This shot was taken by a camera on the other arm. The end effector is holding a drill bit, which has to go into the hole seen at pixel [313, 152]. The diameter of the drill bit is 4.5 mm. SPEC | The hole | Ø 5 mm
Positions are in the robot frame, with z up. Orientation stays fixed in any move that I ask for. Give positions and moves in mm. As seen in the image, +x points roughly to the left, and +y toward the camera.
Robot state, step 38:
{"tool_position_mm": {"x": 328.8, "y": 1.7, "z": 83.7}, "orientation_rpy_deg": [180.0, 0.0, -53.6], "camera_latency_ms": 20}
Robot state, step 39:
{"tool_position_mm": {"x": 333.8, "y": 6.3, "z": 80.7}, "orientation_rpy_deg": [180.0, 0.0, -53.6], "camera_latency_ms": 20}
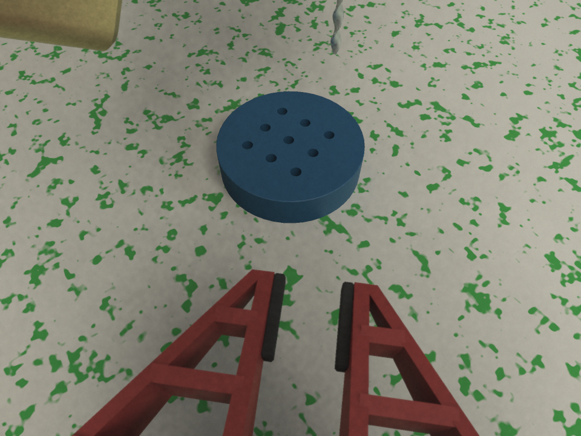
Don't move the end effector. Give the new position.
{"x": 333.8, "y": 6.3, "z": 80.7}

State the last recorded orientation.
[180.0, 0.0, -53.6]

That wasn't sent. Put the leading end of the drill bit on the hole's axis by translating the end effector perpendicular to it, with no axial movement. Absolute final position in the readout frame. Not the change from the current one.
{"x": 344.3, "y": 38.4, "z": 80.7}
